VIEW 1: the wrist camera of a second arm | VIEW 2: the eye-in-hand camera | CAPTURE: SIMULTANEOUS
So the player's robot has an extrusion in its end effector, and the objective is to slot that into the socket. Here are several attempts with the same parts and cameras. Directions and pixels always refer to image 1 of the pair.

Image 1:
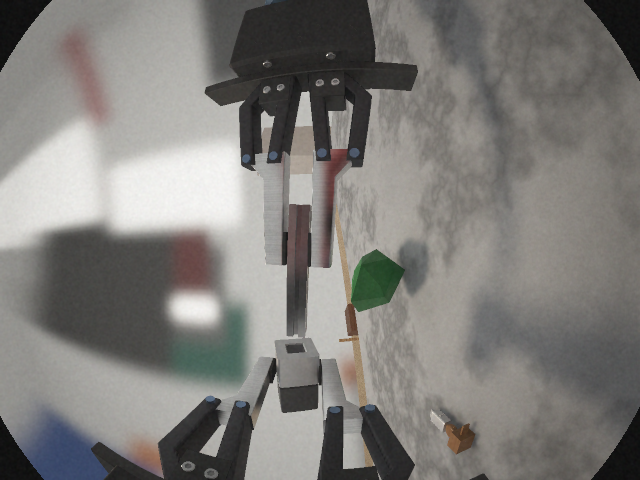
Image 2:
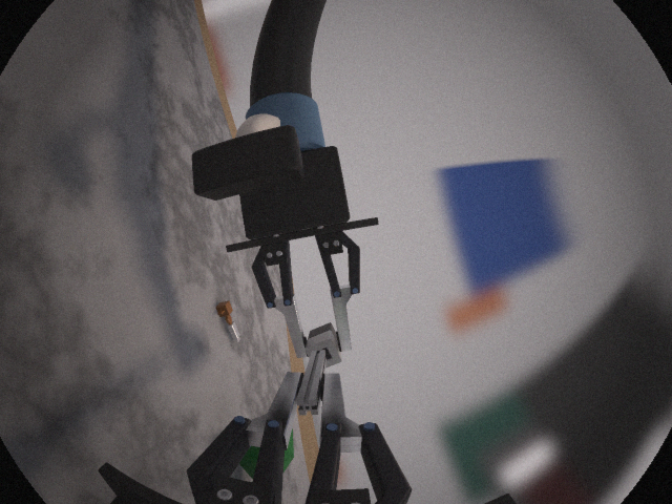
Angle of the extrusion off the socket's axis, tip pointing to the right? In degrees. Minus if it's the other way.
-2

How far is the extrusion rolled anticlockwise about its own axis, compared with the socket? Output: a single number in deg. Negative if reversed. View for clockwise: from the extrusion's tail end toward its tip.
-18

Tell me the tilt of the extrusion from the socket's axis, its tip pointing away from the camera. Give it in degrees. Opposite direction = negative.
+3

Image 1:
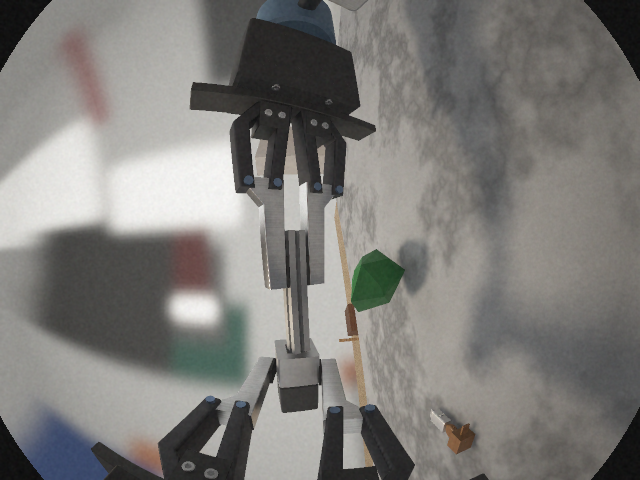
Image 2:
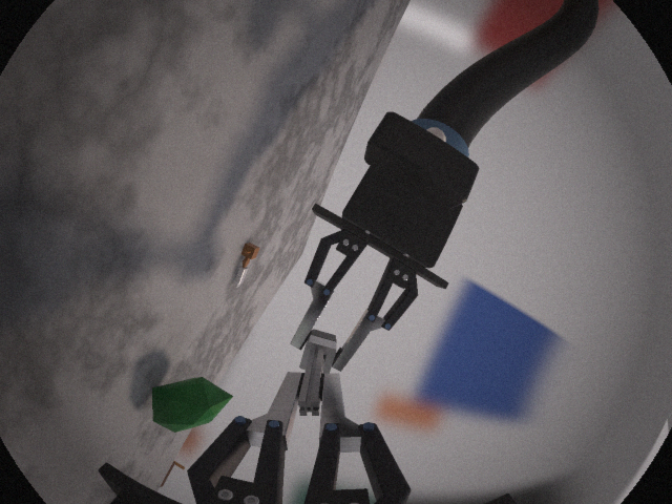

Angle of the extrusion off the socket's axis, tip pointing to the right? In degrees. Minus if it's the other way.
+3

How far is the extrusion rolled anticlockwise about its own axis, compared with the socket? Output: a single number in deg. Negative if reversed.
+19

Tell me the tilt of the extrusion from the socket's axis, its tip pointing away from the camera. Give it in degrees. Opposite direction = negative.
-5

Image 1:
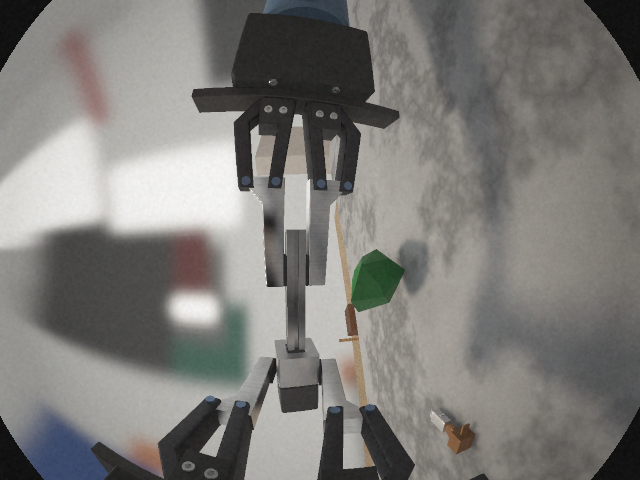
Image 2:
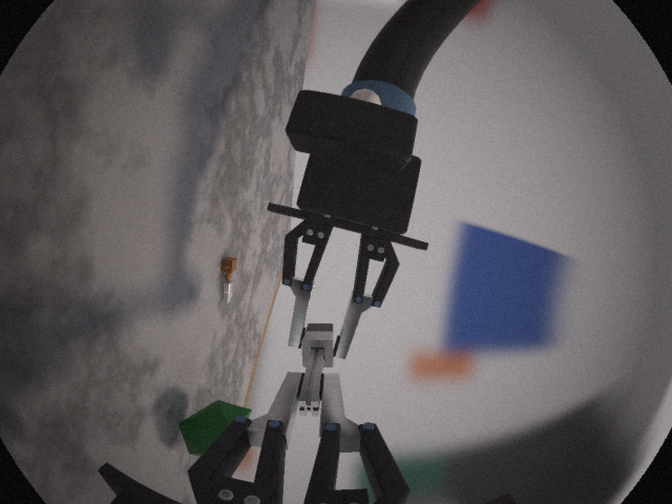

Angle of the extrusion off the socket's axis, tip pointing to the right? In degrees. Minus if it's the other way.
0

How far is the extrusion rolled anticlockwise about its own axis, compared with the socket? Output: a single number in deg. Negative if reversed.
0

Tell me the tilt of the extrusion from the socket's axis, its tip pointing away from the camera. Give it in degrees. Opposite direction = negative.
0

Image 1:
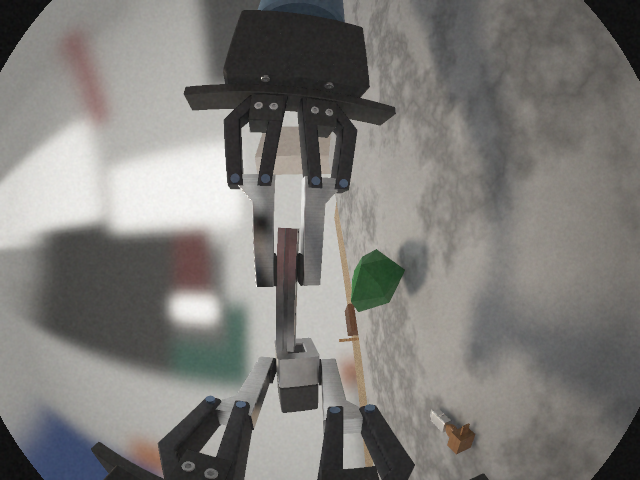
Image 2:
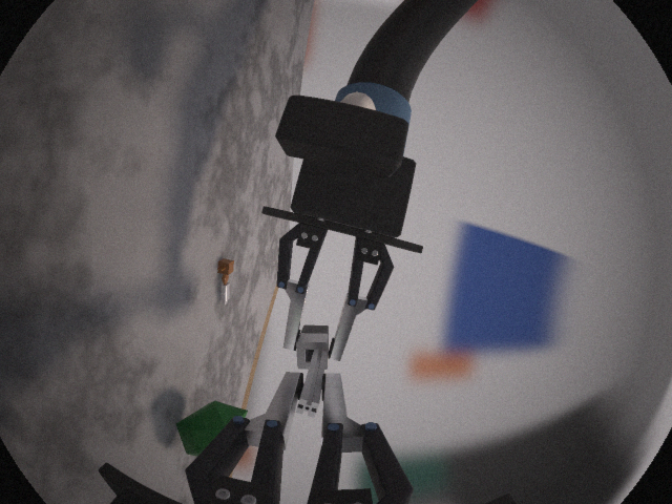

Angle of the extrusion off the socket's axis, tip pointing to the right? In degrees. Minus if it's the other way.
-2

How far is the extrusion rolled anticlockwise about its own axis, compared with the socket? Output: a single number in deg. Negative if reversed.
-16

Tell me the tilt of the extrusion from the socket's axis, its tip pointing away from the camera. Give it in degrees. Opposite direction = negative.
0
